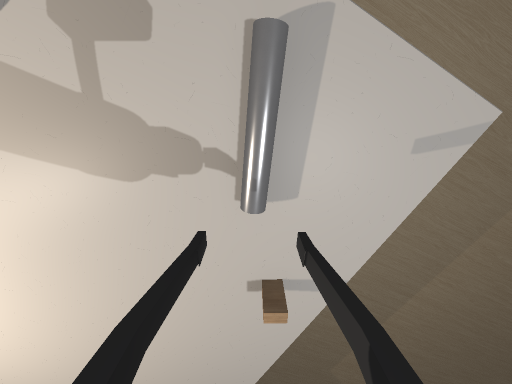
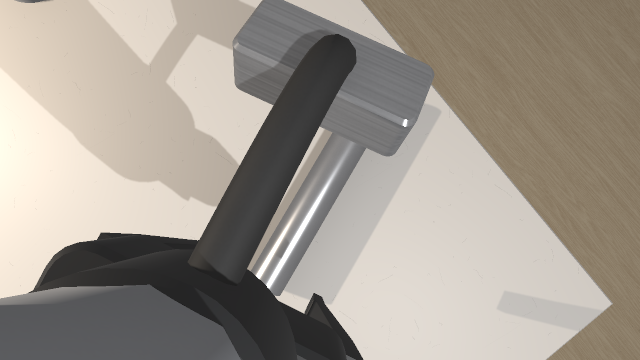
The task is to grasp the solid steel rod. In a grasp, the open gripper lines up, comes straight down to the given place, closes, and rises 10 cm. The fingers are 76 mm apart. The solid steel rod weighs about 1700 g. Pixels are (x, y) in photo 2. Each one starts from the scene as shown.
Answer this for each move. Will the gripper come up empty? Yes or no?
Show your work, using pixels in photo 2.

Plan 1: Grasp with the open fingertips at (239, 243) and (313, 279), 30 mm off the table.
Way in: clear.
The fingers overlap it by 6 mm from their tips.
They meet a corner or a slope.
That's too steep for friction to hold.
Answer: Yes

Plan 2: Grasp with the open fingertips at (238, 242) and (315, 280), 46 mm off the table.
Way in: clear.
Between the pads: nothing. They close 10 mm short of it.
Answer: Yes
